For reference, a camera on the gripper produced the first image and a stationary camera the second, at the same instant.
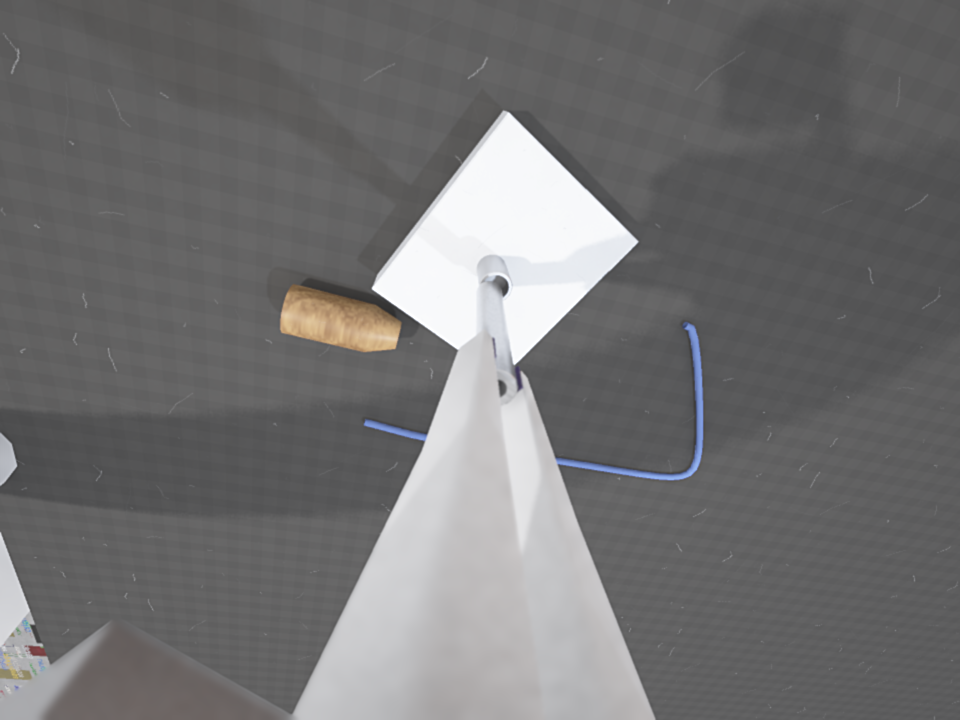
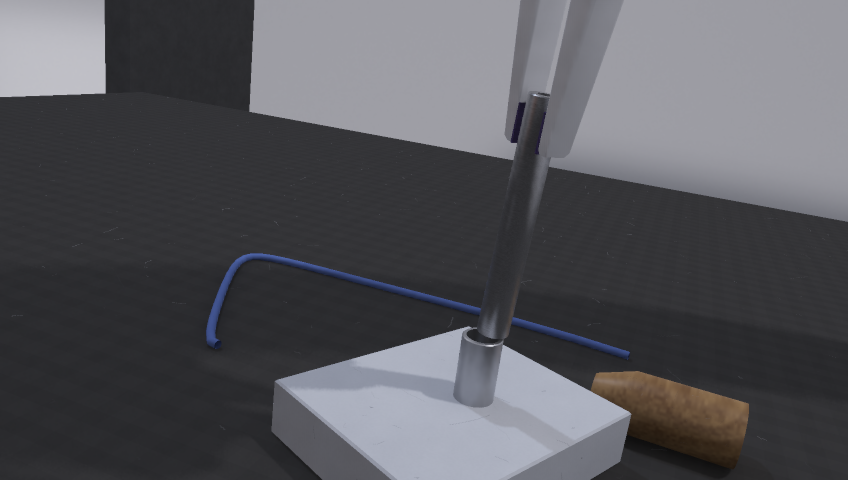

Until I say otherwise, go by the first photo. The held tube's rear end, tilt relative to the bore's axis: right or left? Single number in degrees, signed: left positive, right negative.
+2
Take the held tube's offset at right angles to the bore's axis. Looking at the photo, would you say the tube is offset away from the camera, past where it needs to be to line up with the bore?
Yes
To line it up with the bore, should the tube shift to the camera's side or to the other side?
the camera's side
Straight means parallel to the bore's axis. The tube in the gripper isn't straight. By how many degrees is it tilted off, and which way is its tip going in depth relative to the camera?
5°, tip away from the camera
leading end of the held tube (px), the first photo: (489, 293)
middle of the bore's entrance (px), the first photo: (495, 287)
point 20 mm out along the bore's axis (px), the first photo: (499, 304)
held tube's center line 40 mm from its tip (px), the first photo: (491, 324)
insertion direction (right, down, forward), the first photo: [-0.05, -0.50, 0.86]
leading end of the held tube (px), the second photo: (492, 330)
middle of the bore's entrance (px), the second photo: (483, 336)
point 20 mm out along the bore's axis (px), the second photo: (490, 287)
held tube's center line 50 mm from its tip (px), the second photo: (520, 210)
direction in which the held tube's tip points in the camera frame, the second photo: [-0.16, 0.92, 0.36]
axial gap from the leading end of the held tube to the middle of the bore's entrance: 2 mm
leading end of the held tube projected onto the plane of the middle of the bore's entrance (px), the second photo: (492, 335)
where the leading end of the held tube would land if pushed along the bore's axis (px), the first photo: (488, 292)
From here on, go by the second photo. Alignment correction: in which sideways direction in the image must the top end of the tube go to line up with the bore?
Left
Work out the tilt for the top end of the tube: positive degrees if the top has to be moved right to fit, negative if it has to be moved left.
-3°
